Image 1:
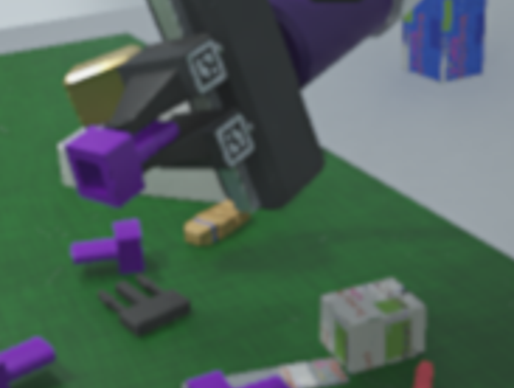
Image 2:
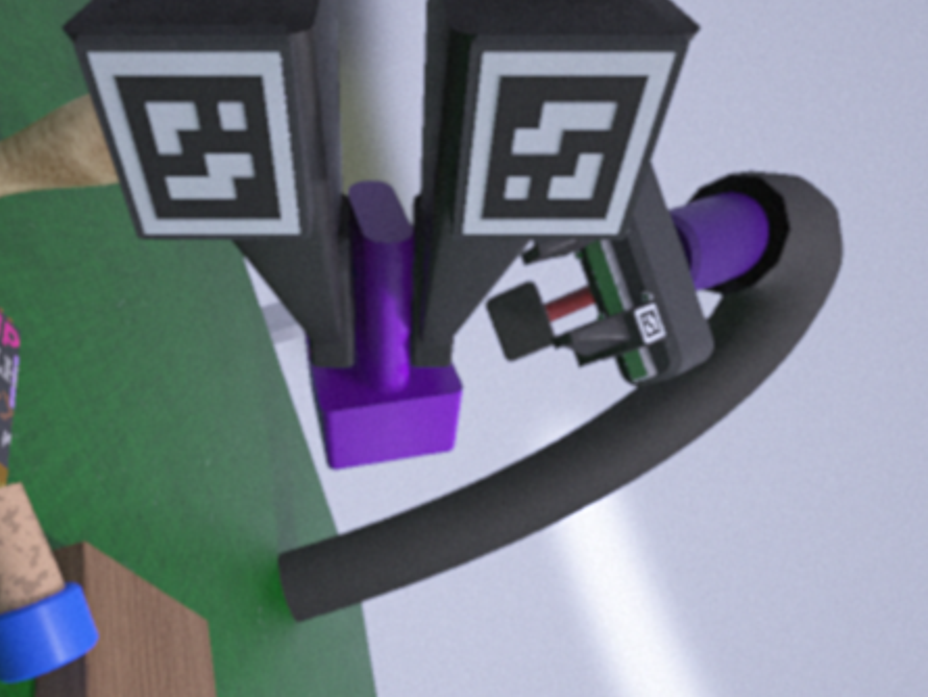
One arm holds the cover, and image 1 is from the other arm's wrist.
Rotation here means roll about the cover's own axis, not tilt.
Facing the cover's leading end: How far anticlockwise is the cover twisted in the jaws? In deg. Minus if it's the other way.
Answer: -12
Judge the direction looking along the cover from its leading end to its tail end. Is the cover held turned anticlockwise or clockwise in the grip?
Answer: clockwise
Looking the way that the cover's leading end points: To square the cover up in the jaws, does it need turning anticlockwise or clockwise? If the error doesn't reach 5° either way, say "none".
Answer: clockwise
